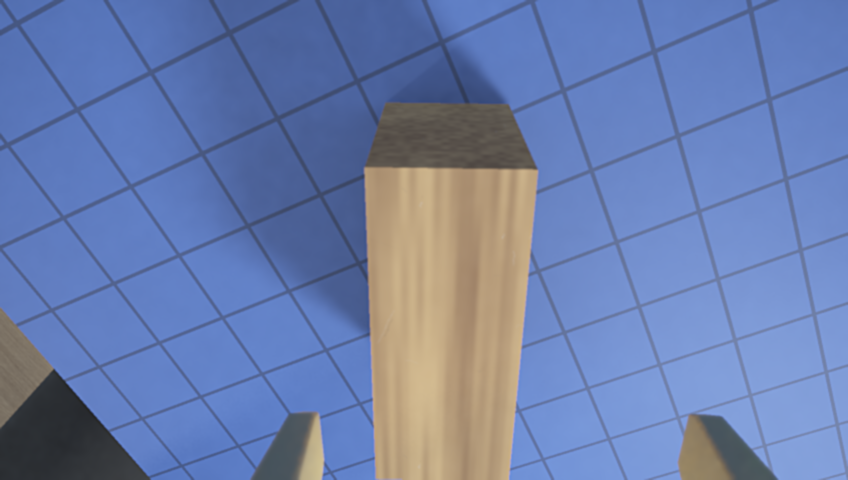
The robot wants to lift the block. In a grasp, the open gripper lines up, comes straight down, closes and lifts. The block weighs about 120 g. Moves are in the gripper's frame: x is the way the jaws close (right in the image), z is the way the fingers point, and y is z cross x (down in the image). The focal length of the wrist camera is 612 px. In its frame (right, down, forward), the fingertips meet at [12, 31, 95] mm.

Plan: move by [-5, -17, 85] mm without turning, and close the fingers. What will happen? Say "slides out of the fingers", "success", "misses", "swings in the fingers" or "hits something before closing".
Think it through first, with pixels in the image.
Open fingertips: [351, 159] and [559, 159]
Their height above the table: 23 mm
Way in: clear.
The fingers overlap it by 35 mm from their tips.
Width at the pads: 36 mm
Once gripped, the pads press on it head-on.
Weight: about 120 g
Center of mass: [444, 285], 36 mm horizontally from the middle of where it's gripped
The pads can hold that.
Answer: success

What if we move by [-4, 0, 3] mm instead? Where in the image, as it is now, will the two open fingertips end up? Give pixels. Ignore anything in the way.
[299, 425] and [651, 427]
